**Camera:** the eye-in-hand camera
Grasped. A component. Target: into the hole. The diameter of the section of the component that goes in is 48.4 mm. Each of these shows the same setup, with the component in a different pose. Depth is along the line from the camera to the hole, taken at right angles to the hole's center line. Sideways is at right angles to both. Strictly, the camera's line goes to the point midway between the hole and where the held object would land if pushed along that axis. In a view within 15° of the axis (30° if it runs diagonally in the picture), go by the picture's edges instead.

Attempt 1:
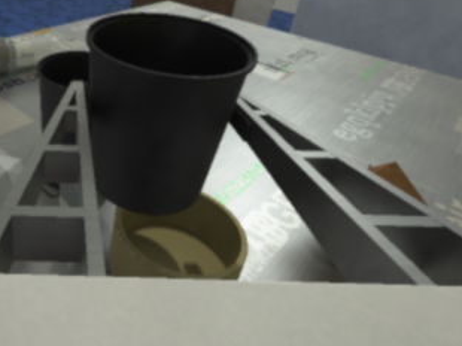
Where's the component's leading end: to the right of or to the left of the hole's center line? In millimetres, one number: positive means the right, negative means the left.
-19.4

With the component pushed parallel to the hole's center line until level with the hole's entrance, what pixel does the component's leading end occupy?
(135, 216)

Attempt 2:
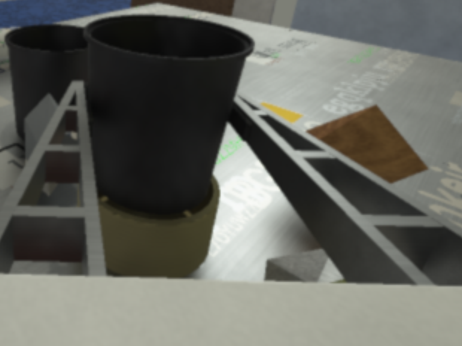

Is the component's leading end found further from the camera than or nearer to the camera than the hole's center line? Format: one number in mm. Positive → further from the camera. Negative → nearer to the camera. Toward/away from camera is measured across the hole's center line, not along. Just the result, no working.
0.4

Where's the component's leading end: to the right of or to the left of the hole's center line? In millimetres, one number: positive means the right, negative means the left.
0.0

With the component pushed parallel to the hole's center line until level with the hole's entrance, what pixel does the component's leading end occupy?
(147, 175)

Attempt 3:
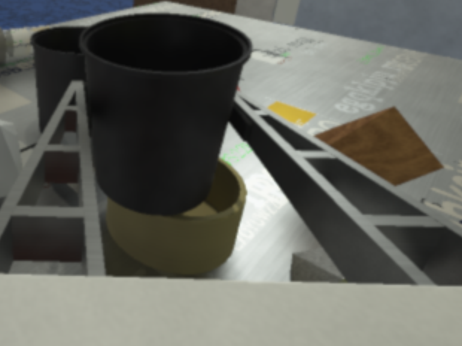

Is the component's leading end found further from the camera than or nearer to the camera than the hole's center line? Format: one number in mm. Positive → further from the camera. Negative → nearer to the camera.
-7.6

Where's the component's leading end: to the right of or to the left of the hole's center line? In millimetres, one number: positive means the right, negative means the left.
-10.2

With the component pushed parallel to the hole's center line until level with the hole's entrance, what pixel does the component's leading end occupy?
(150, 179)

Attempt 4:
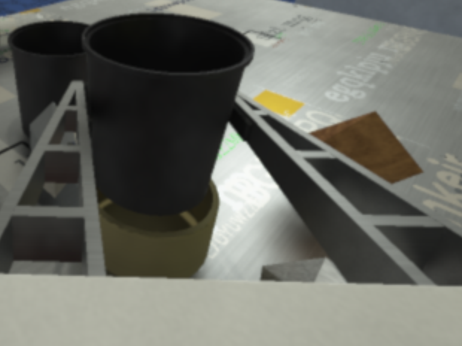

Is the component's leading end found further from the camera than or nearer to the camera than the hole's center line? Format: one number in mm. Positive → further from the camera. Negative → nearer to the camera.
-0.4

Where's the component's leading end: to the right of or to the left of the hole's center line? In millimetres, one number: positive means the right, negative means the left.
-1.0

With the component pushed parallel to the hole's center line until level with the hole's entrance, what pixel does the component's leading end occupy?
(147, 185)

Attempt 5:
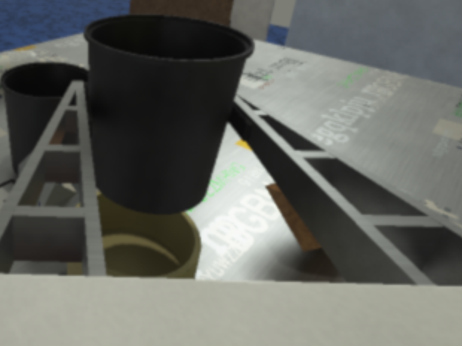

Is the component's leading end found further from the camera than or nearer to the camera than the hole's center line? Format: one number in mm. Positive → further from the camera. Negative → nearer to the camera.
2.2

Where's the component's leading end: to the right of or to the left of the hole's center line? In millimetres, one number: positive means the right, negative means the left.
3.1

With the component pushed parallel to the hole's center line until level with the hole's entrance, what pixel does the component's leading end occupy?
(141, 225)
